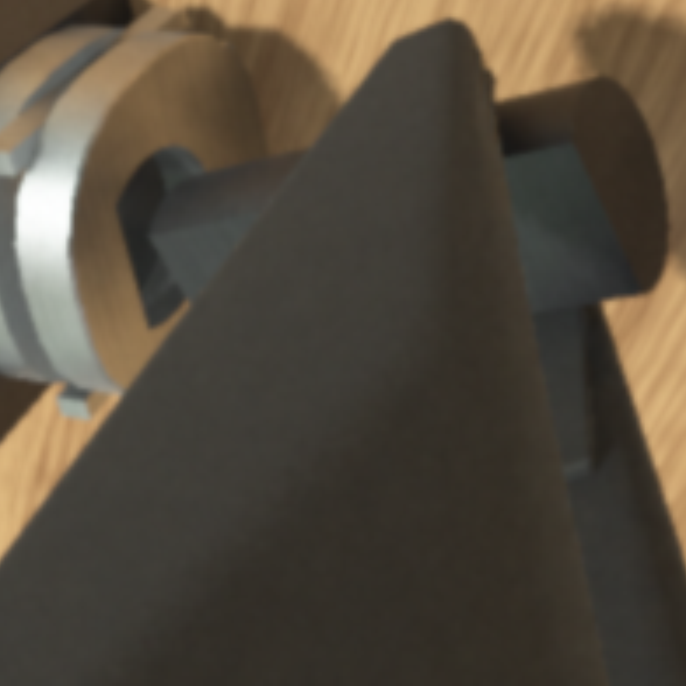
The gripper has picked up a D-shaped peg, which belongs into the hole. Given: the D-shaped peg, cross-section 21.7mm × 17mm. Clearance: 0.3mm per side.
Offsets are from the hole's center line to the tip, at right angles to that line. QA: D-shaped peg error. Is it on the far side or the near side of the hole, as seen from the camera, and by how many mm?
Near side, 3 mm
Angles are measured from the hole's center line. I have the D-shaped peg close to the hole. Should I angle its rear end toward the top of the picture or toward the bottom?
Bottom
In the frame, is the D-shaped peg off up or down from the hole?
down
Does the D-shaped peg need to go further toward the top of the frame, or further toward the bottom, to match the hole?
Further toward the top
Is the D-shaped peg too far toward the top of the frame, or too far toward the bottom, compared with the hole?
Too far toward the bottom
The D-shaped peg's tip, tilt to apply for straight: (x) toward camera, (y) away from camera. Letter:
x
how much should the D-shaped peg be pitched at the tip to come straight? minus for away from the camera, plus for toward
+14°
